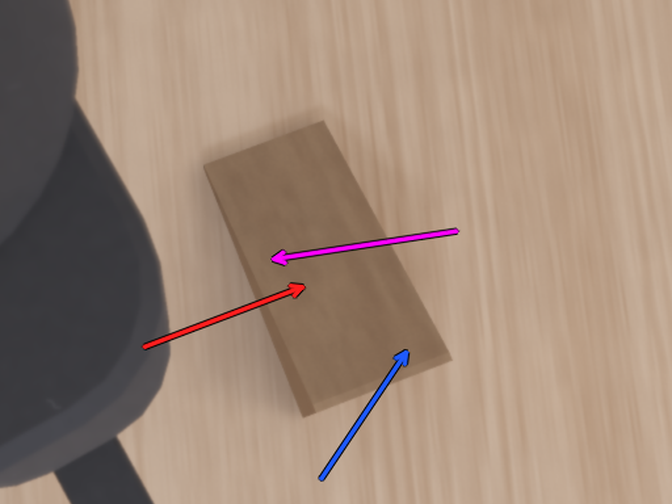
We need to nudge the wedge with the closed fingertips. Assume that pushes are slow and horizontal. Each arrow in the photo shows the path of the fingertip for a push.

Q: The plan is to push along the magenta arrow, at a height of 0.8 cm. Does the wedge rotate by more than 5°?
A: Yes
